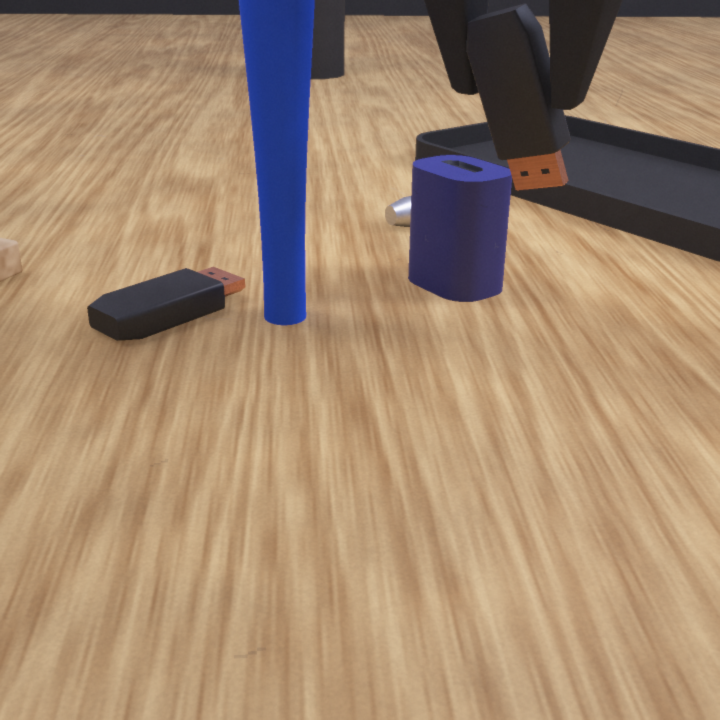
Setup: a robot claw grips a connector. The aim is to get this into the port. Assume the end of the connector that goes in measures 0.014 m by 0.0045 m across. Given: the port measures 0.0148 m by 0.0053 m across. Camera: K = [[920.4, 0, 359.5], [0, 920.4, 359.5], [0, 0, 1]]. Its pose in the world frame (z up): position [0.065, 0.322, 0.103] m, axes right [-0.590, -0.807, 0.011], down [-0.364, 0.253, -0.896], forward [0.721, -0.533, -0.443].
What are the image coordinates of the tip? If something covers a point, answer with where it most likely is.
x=543, y=184
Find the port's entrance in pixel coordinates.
x=463, y=165
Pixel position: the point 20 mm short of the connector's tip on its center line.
x=522, y=108
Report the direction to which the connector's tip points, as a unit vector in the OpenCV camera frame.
[0.34, 0.86, 0.39]
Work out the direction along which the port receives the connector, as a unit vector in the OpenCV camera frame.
[-0.01, 0.90, 0.44]
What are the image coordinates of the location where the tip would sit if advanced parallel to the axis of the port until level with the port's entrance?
x=542, y=201
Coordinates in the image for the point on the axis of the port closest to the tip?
x=464, y=150
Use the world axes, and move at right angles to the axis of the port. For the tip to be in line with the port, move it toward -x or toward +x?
+x
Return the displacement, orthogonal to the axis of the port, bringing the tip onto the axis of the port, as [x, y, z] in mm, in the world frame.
[37.8, -7.4, 0.0]
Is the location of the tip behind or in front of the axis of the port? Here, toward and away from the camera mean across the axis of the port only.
In front
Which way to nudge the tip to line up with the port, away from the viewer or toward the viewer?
Away
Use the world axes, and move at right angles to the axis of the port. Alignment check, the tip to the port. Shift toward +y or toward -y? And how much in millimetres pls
7.4 mm -y
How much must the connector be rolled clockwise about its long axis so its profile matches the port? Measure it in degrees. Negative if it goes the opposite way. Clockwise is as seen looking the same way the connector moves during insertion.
13
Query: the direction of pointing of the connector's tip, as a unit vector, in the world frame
[-0.23, -0.26, -0.94]
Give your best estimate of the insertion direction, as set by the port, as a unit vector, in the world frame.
[0.00, 0.00, -1.00]
